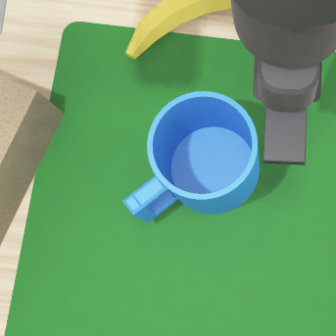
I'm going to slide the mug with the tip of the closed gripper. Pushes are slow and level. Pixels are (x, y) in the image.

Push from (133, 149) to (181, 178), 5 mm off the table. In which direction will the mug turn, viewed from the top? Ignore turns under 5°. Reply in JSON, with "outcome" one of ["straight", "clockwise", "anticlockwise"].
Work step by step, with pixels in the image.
In the image, it goes mostly right.
The center of mass is at (202, 164). Projected to the push's height, it's at (206, 172).
The push's line passes below the center of mass.
Pushing right, below the center of mass, turns it counterclockwise.
Answer: {"outcome": "anticlockwise"}
